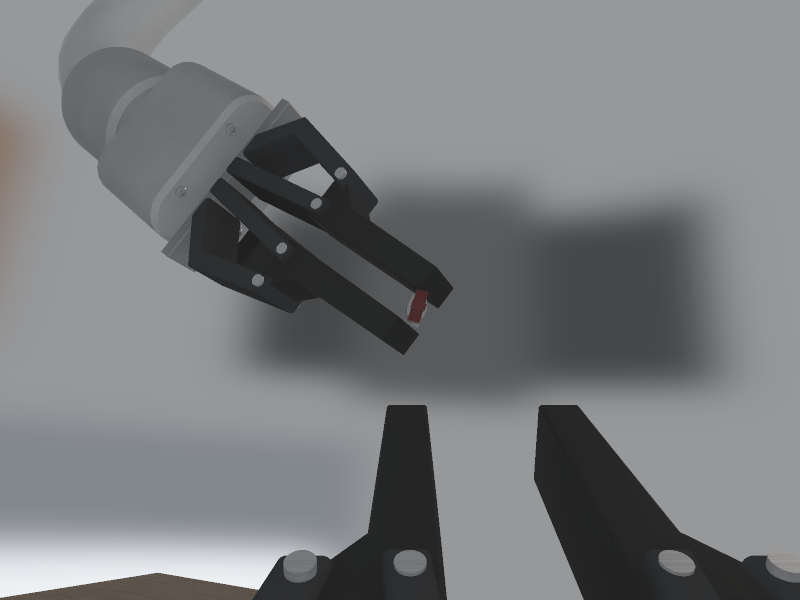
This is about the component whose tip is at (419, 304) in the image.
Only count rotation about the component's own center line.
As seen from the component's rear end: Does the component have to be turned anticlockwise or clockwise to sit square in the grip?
anticlockwise
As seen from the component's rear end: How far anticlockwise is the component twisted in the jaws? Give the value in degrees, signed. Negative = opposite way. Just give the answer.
-19
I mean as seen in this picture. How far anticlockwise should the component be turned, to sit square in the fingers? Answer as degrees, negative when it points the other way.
-19
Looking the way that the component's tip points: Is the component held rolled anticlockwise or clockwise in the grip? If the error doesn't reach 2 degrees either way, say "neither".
clockwise
